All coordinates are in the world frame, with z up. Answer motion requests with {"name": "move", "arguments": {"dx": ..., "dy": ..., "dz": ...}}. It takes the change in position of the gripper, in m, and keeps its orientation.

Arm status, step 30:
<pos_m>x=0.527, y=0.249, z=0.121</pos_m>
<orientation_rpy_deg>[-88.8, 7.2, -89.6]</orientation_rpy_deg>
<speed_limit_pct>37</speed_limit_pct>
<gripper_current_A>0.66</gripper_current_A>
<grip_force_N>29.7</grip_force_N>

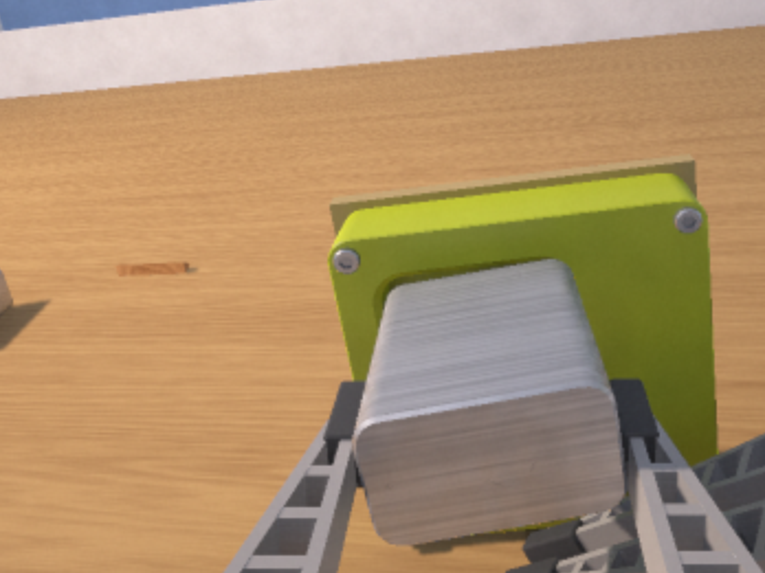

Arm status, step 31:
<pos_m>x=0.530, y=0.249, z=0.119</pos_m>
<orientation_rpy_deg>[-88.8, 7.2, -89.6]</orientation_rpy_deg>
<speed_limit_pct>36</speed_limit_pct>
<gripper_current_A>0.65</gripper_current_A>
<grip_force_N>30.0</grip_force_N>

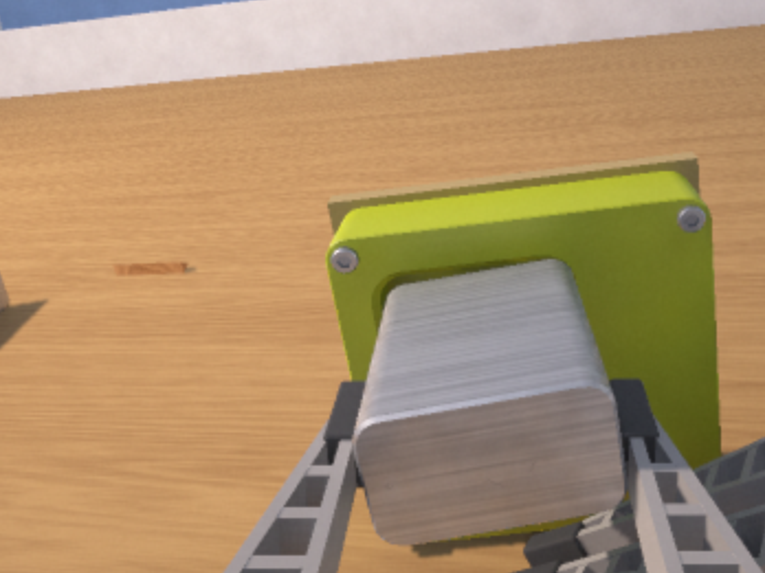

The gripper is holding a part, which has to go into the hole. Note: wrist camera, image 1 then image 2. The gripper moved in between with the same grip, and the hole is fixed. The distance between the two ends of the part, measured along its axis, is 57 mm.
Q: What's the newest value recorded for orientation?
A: [-88.8, 7.2, -89.6]
